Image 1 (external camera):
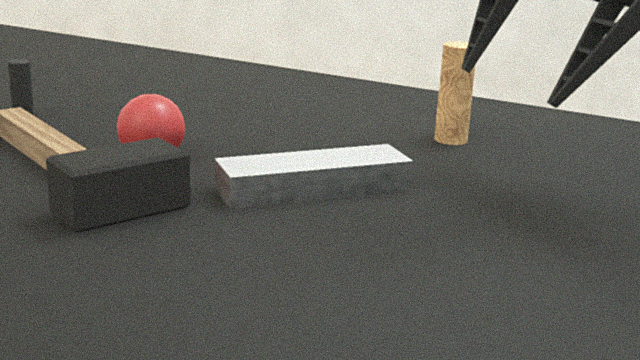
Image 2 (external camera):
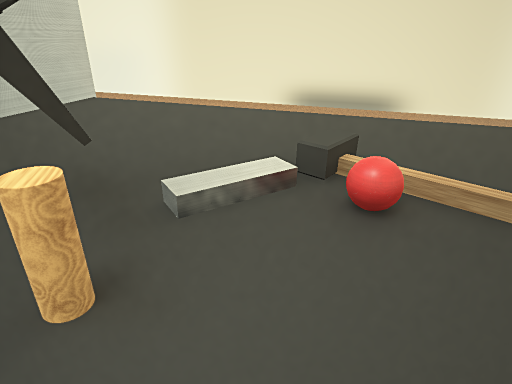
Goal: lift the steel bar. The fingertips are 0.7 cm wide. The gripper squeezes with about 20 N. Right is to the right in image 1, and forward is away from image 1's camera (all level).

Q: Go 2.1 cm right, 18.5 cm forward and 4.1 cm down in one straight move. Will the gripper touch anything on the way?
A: Yes
